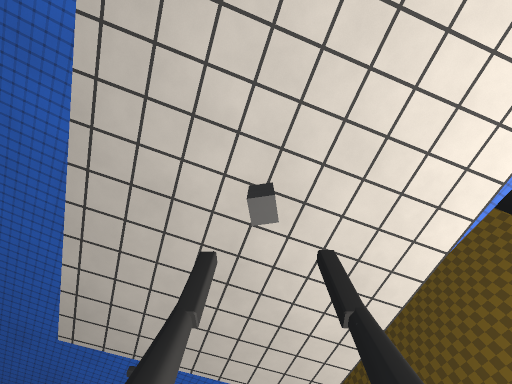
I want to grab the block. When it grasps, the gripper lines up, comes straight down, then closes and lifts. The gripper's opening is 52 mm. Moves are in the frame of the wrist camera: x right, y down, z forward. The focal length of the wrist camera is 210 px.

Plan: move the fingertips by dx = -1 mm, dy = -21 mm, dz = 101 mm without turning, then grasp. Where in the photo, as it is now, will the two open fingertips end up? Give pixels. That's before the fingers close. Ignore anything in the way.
(235, 205) and (286, 204)

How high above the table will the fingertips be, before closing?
22 mm

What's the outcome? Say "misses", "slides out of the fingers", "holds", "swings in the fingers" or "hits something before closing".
holds

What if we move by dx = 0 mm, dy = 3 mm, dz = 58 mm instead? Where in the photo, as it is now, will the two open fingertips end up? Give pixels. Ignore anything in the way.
(230, 238) and (295, 237)

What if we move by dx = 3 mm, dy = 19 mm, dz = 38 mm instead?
(231, 267) and (305, 266)

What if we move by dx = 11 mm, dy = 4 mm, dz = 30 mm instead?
(242, 249) and (320, 248)

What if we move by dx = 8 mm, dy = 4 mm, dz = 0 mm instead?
(232, 264) and (332, 264)

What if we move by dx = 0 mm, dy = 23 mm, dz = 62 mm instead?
(231, 262) and (294, 261)

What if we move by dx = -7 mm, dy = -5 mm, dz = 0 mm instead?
(203, 248) and (302, 247)
